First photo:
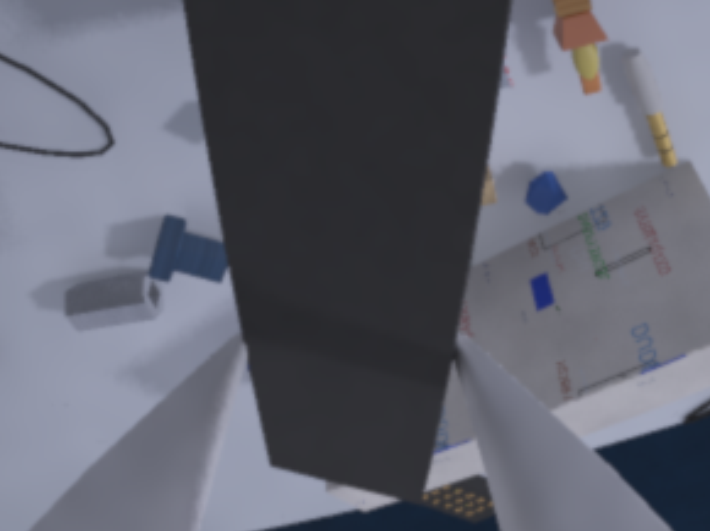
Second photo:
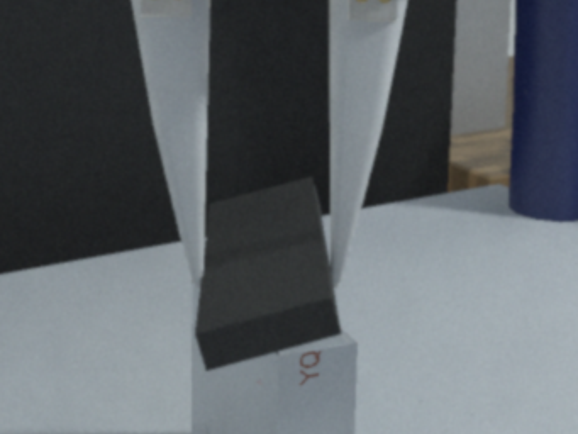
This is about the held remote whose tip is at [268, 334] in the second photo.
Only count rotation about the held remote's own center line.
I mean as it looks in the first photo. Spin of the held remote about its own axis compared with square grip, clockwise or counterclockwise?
Clockwise
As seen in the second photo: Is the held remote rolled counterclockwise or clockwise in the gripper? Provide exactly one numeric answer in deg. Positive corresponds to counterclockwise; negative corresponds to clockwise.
+16
